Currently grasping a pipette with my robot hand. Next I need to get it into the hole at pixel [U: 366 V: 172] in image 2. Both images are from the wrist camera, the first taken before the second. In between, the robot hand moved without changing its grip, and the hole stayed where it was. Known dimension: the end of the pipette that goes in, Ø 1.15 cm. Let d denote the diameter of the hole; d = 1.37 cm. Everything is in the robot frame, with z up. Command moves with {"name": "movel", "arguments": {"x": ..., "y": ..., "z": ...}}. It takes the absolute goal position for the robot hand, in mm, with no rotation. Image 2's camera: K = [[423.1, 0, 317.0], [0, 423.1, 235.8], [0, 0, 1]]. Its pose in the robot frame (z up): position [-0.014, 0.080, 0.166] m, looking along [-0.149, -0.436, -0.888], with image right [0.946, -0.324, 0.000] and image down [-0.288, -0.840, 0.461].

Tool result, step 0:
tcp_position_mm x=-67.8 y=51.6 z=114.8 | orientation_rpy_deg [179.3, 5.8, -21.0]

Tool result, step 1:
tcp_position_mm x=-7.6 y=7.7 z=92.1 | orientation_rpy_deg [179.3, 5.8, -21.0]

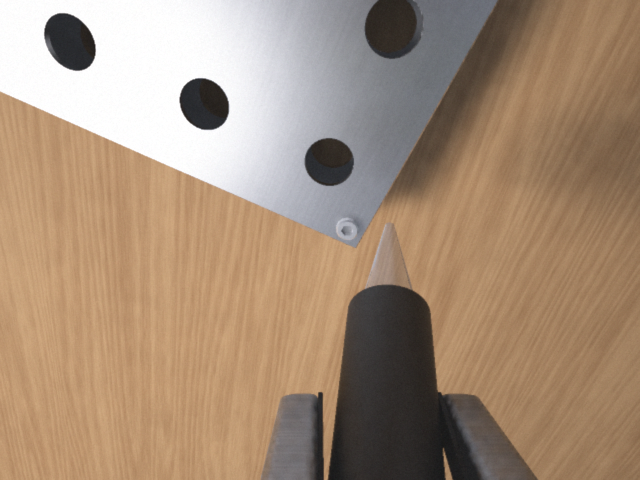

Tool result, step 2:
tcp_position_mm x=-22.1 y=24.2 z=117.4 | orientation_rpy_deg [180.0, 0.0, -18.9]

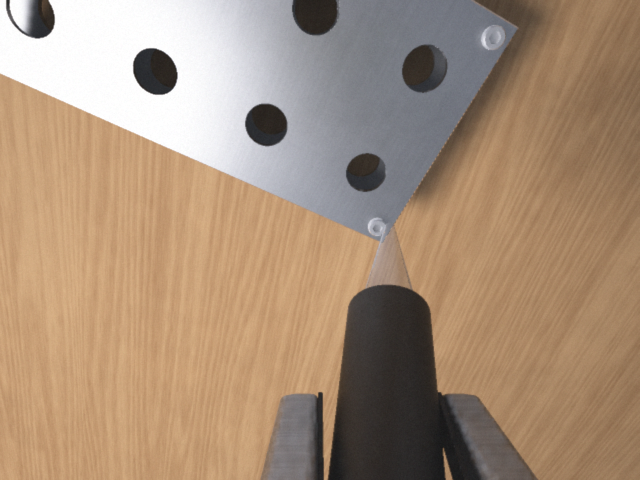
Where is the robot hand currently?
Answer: x=-22.1 y=24.2 z=117.4
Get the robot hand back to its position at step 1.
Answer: {"name": "movel", "arguments": {"x": -7.6, "y": 7.7, "z": 92.1}}
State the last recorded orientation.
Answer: [180.0, 0.0, -18.9]
